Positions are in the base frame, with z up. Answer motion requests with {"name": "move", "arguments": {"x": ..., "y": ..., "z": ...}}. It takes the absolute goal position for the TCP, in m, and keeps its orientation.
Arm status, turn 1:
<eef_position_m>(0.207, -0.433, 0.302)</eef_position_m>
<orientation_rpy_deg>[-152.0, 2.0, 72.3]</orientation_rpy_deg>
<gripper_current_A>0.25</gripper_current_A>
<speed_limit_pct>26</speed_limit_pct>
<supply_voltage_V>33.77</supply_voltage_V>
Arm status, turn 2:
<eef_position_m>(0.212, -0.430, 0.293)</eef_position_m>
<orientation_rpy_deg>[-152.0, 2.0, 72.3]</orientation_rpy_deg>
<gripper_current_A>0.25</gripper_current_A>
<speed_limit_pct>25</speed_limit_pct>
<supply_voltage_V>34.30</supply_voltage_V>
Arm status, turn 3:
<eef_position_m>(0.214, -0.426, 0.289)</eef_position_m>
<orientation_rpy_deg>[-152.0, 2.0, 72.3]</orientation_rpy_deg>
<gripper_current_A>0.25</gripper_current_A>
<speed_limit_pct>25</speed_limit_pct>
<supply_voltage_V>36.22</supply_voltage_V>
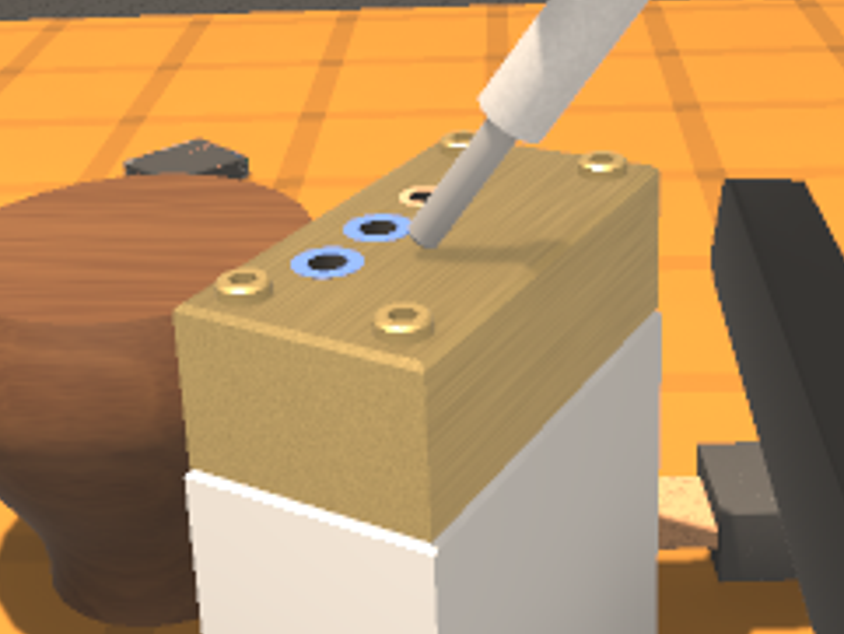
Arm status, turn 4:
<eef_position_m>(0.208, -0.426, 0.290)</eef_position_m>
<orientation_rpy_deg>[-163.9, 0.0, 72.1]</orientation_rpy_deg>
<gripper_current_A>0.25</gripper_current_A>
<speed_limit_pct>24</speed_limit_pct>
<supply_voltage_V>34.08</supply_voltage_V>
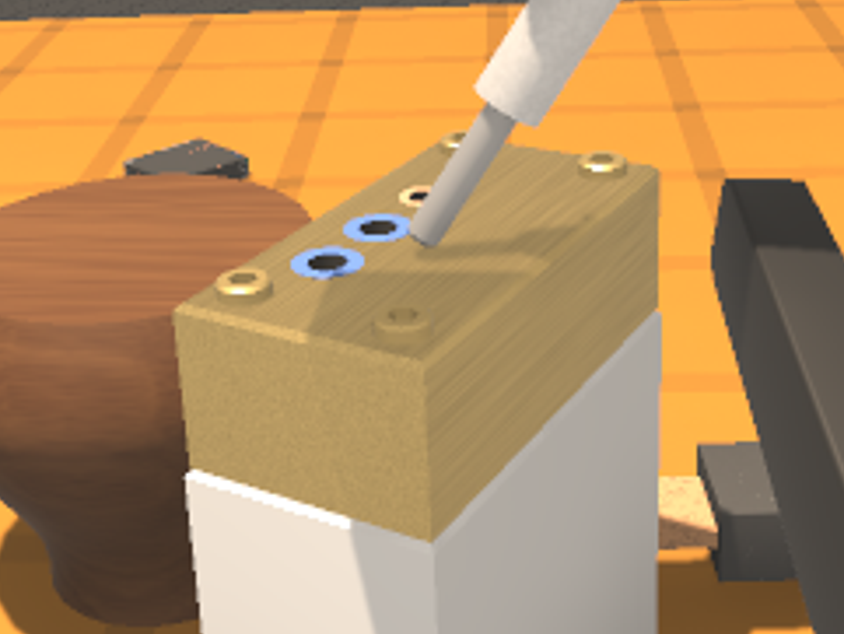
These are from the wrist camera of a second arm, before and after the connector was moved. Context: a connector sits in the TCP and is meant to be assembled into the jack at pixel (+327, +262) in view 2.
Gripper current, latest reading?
0.25 A
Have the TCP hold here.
{"name": "move", "arguments": {"x": 0.208, "y": -0.426, "z": 0.290}}
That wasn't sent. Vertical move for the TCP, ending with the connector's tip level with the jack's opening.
{"name": "move", "arguments": {"x": 0.208, "y": -0.426, "z": 0.288}}
